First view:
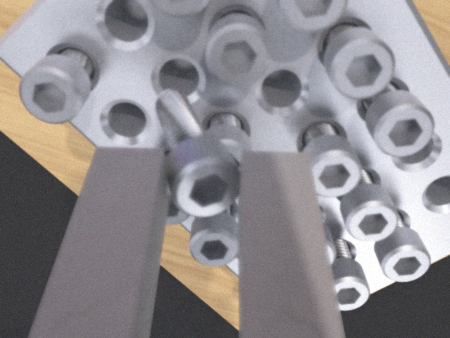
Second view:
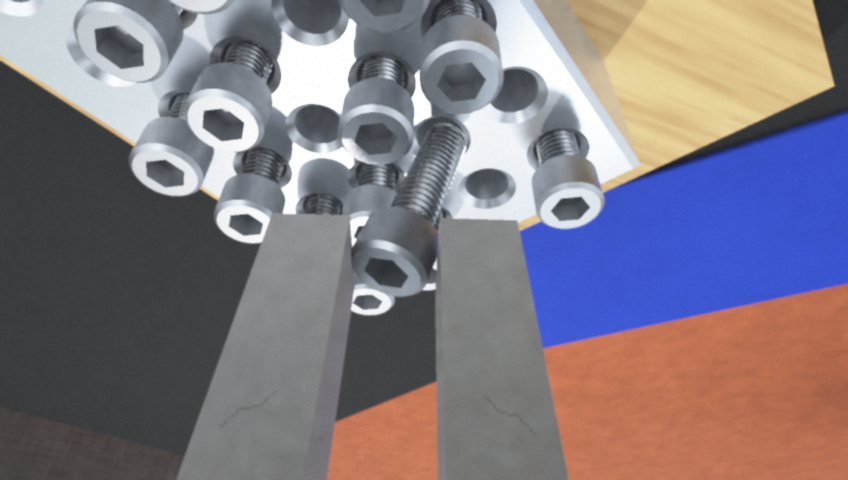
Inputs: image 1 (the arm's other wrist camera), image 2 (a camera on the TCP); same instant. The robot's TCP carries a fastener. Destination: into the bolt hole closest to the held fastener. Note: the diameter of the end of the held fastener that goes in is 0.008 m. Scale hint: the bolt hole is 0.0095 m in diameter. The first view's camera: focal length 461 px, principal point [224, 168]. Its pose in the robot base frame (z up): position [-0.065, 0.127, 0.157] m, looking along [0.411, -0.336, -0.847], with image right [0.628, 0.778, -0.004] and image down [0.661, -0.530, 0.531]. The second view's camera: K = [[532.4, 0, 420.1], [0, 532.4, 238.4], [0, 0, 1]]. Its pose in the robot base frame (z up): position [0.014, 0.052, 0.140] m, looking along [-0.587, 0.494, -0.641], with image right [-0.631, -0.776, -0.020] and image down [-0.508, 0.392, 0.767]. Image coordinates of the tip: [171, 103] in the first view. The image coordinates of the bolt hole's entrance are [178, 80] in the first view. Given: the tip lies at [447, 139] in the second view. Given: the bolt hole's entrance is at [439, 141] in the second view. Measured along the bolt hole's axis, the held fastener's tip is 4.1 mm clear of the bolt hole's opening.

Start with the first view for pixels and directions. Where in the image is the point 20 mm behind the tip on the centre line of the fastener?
[190, 149]
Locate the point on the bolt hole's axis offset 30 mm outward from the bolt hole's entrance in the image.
[162, 144]
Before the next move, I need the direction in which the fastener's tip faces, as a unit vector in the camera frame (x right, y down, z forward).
[-0.28, -0.54, 0.79]
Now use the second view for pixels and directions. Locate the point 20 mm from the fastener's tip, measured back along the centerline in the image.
[414, 210]
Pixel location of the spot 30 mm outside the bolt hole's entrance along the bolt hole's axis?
[440, 260]
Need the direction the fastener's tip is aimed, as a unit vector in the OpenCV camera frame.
[0.30, -0.71, 0.64]
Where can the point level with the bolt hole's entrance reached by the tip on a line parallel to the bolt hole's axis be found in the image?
[447, 125]
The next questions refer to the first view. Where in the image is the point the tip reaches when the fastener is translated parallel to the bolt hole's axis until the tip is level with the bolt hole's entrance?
[173, 96]
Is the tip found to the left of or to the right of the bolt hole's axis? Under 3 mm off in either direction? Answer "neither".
neither
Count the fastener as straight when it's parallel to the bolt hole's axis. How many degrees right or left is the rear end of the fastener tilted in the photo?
16° right.
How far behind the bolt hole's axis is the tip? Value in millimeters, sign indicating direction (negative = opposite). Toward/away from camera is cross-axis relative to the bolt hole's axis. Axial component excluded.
4.1
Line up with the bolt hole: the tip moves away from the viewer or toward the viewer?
toward
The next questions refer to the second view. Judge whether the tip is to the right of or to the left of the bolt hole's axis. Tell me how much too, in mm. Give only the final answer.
1.5 mm right
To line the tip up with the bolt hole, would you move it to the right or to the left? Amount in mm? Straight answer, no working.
1.5 mm left
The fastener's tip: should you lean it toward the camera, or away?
toward
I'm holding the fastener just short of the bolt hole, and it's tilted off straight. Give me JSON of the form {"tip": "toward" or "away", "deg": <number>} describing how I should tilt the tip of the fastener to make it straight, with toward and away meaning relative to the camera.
{"tip": "toward", "deg": 3}
